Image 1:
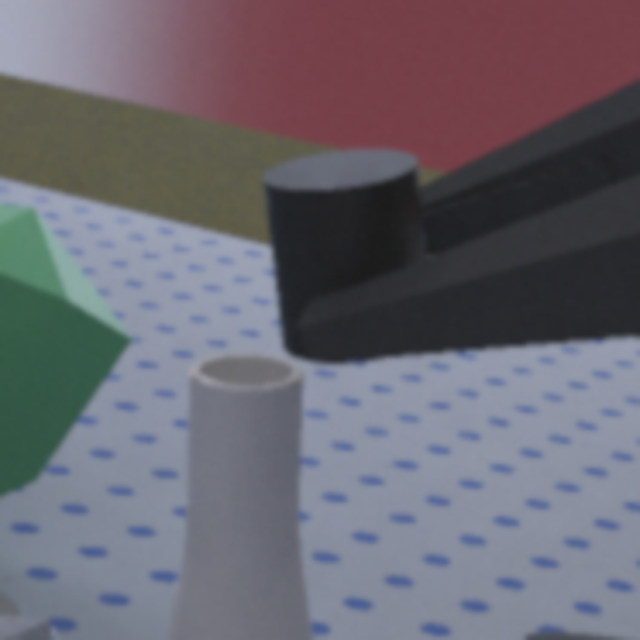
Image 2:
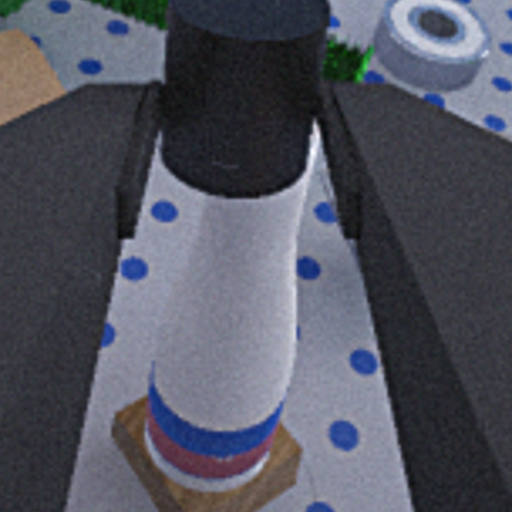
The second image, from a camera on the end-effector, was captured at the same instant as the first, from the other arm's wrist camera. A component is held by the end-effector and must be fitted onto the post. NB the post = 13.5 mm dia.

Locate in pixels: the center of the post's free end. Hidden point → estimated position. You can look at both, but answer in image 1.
(246, 370)
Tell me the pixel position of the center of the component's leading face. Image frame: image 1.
(357, 340)
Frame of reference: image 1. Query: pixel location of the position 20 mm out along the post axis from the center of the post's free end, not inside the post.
(250, 200)
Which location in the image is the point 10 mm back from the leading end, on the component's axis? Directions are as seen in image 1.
(348, 253)
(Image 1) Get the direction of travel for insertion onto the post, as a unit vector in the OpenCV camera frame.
[-0.03, 0.91, 0.42]
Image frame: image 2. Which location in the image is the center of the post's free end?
(269, 120)
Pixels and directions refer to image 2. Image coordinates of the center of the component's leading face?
(233, 154)
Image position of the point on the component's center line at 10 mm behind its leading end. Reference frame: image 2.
(241, 78)
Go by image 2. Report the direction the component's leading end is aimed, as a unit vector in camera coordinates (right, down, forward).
[-0.09, 0.86, 0.50]
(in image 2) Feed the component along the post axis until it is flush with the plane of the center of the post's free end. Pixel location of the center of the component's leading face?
(226, 195)
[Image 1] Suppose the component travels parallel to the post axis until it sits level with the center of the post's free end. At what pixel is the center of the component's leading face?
(354, 396)
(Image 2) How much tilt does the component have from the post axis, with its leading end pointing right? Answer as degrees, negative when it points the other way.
+3
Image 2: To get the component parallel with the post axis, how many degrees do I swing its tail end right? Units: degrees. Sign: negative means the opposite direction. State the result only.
+3
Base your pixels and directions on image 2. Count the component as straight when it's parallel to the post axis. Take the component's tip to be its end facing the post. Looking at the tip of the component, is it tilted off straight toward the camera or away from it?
Toward
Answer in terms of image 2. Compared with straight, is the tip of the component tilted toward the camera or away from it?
The tip is tilted 8° toward the camera.
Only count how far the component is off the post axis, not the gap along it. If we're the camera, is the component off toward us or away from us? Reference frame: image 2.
toward us
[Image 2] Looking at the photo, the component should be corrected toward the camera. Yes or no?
No
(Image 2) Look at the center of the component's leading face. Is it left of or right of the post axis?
left
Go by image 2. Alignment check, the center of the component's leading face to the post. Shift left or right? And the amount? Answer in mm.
3 mm right
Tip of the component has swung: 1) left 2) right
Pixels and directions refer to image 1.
2
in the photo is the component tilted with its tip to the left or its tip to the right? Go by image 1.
right
